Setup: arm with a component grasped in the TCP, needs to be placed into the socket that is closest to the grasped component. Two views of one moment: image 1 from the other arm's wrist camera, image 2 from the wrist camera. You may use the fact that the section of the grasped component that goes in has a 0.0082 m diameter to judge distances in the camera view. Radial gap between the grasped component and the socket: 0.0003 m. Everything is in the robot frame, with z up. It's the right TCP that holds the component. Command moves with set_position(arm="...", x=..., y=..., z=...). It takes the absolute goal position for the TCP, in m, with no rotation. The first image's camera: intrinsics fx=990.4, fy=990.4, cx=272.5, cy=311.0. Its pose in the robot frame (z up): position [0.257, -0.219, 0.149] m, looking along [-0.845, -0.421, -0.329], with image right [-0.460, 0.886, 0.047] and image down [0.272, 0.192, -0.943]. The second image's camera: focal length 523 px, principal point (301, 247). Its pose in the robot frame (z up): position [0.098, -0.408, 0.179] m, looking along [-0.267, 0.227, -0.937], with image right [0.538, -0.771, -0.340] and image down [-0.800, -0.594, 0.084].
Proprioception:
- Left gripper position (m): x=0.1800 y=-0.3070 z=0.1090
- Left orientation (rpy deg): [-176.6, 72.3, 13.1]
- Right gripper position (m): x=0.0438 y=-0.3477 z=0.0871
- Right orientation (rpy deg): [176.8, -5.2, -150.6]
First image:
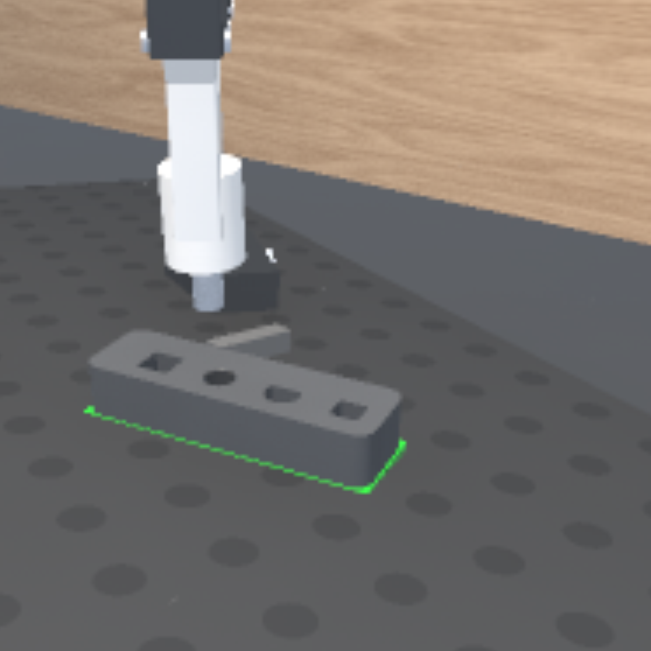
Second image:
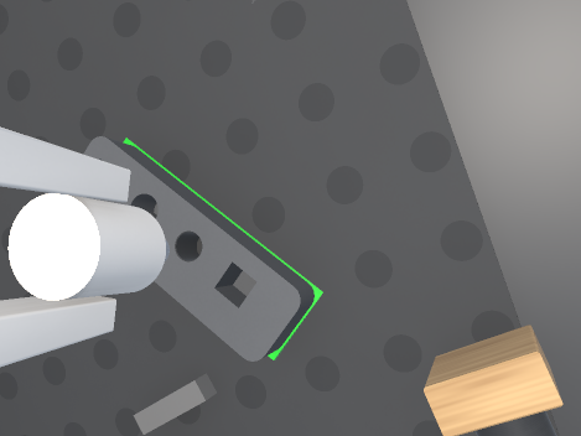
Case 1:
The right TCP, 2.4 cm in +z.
set_position(arm="right", x=0.0438, y=-0.3477, z=0.1111)
